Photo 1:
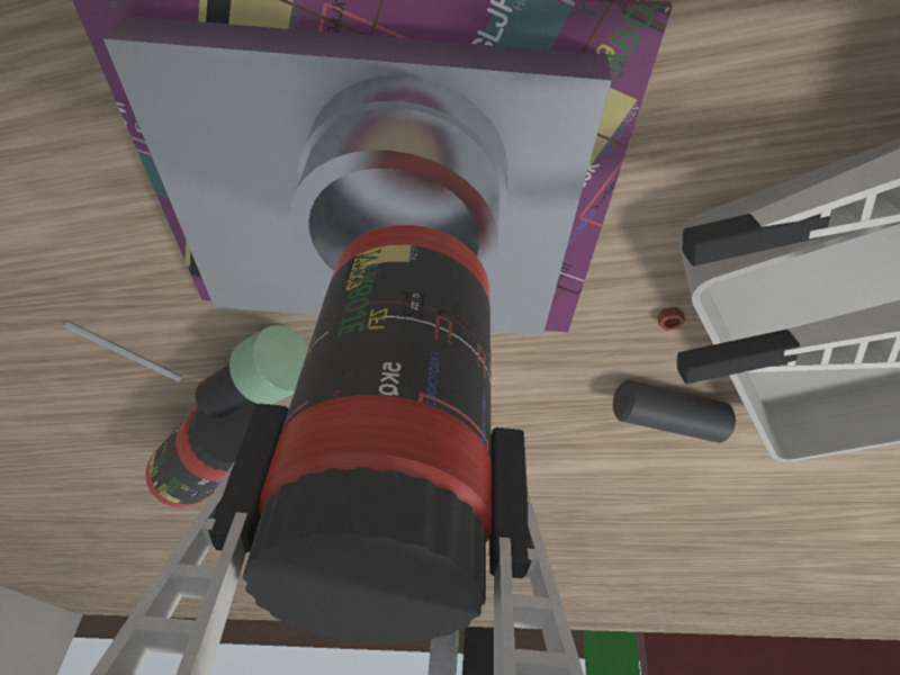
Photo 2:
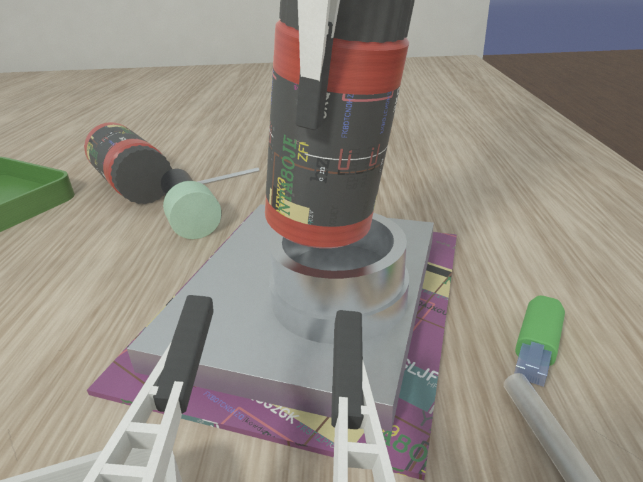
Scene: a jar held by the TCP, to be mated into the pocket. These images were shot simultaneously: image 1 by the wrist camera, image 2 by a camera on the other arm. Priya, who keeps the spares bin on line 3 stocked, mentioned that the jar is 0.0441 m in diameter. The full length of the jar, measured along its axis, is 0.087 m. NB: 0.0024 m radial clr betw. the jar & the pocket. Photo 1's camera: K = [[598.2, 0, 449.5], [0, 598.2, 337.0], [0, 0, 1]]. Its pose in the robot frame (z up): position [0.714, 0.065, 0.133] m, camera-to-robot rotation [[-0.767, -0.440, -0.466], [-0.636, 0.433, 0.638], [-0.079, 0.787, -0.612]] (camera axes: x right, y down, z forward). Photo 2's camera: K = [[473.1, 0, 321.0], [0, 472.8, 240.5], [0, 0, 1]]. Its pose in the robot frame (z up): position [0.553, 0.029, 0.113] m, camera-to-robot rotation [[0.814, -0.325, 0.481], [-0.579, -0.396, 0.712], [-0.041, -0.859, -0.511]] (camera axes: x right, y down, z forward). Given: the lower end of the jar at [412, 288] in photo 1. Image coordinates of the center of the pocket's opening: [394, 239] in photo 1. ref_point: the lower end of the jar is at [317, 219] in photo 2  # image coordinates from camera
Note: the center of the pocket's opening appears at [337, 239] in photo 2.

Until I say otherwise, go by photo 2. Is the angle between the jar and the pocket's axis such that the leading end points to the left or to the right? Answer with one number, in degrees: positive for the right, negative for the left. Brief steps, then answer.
Leading end at [317, 219]
50 mm back along its center line: [333, 102]
If it were straight, that would be at [311, 98]
The difference has a component of 21.8 px to the right
At about 2.79 px/mm, that's 21.8 / 2.79 = 7.8 mm
Its back end leans asin(7.8 / 50) = 9° that way, so its leading end points to the left
Answer: -9
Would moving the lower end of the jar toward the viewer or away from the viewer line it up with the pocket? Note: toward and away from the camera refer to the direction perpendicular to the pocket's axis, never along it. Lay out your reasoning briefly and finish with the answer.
Photo 2: leading end at [317, 219], pocket at [337, 239]
Photo 1: leading end at [412, 288], pocket at [394, 239]
Let g be the gap along the axis, d the offset away from photo 2's camera, and s the offset to the right in photo 2
s ≈ -8.1 mm
In photo 2 it looks 8.3 mm out along the axis: 0.86 g + 0.51 d + 0.01 s = 8.3
In photo 1 it looks 7.5 mm across the axis (right is positive): -0.89 d - 0.47 s = 7.5
Solving: g = 12.2 mm, d = -4.1 mm
Answer: away
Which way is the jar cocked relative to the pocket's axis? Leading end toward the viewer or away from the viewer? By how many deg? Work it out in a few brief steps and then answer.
If it were straight, the jar would be seen about 62° from end-on
It's seen about 58° from end-on
Its back end leans 62 - 58 = 4° toward the viewer, so its leading end points away from the viewer
Answer: away, 4°
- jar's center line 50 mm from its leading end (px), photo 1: [390, 427]
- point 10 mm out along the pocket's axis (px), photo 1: [389, 264]
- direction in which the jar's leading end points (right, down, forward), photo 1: [0.05, -0.67, 0.74]
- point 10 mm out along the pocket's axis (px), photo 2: [337, 218]
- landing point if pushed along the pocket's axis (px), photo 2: [319, 244]
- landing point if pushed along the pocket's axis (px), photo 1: [416, 258]
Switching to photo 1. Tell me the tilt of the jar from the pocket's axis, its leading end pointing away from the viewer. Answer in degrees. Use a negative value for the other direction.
10
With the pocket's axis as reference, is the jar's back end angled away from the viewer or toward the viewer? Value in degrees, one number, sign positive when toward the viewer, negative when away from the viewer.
10
